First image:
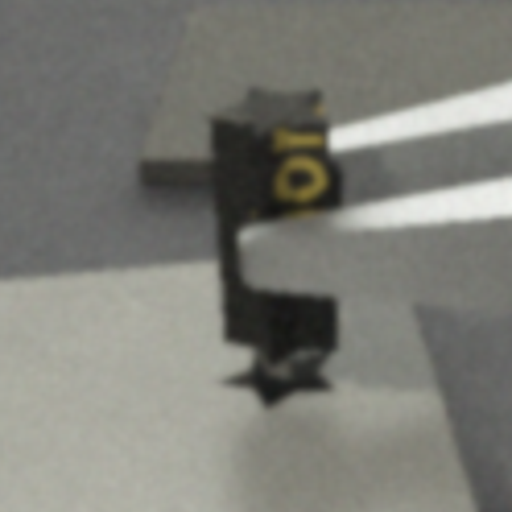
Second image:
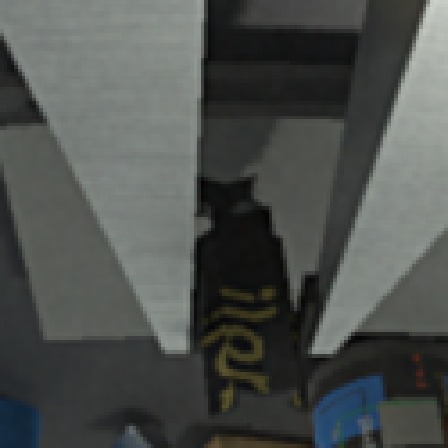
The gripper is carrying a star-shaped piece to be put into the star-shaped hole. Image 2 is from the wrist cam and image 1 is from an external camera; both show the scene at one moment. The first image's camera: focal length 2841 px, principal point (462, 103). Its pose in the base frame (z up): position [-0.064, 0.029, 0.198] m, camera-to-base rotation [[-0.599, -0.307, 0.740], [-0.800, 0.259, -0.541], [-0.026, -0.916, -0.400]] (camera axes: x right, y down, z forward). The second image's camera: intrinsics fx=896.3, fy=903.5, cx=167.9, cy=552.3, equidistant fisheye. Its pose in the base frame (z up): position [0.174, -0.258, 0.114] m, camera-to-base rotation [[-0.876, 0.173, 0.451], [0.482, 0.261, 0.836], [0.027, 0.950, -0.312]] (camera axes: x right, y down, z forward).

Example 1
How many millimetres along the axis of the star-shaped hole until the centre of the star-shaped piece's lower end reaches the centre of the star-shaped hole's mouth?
6.4 mm

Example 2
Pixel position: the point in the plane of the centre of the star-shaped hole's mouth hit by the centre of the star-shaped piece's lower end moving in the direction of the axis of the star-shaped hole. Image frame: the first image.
(288, 382)

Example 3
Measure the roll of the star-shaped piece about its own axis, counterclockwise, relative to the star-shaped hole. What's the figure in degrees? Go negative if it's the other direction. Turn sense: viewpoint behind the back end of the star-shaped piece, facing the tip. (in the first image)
-1

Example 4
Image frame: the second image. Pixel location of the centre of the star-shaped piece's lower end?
(237, 228)

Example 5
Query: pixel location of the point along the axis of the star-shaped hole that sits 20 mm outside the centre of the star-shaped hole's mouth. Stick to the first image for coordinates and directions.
(273, 242)

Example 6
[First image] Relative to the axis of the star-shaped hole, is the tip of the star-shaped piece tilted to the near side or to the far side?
Far side

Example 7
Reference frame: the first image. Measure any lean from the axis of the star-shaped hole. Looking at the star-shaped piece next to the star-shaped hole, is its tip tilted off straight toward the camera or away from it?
Its tip is tilted off away from the camera.

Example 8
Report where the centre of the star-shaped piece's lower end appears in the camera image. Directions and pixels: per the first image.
(286, 339)

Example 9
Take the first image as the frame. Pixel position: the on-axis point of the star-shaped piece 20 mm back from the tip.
(279, 207)

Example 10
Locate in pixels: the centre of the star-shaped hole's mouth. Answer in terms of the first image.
(281, 376)

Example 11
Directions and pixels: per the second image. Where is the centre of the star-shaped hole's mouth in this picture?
(224, 202)

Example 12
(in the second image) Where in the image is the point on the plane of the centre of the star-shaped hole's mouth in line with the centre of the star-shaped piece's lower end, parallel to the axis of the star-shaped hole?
(234, 199)

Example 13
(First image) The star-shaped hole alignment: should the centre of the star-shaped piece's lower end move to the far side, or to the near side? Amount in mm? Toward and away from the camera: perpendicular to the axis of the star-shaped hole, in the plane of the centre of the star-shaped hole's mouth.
1.7 mm to the far side

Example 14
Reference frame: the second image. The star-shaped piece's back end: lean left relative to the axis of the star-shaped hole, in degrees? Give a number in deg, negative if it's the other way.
-3

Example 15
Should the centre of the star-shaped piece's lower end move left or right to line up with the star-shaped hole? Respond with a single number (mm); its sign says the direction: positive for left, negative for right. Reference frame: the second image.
1.8

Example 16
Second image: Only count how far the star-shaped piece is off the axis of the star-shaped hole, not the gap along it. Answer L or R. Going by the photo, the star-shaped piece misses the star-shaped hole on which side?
R
